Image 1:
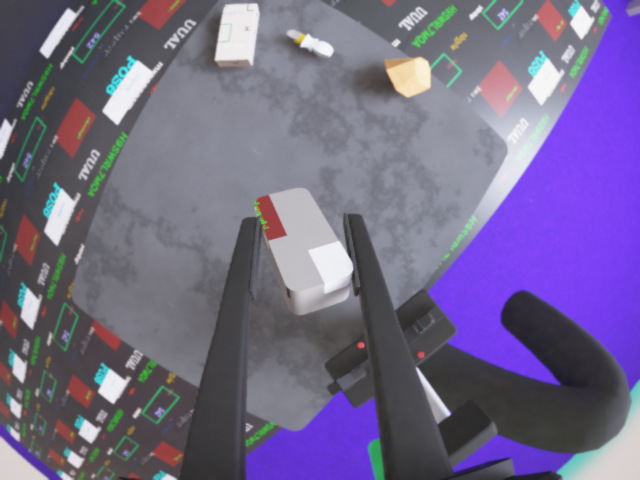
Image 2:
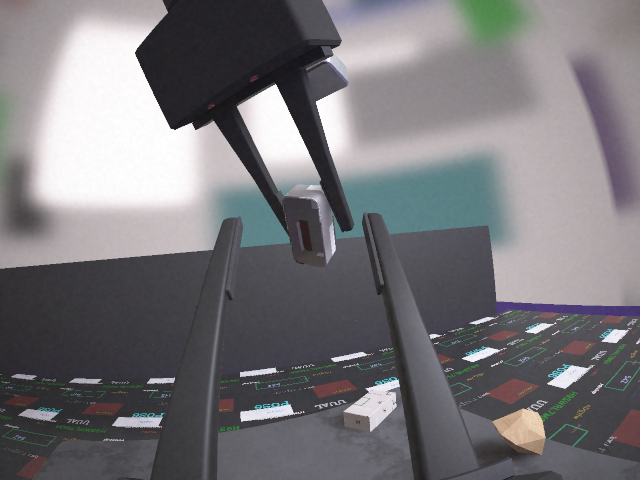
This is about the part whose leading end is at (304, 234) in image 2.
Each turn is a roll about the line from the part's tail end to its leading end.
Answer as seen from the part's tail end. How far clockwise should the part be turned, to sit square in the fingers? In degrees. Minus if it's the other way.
19
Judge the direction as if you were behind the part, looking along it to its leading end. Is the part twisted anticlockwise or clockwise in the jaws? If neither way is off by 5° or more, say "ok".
anticlockwise
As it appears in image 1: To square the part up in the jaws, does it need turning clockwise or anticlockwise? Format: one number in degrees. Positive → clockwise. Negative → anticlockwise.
19
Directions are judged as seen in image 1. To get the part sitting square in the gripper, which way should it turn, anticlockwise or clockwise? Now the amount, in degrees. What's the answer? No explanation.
clockwise, 19°
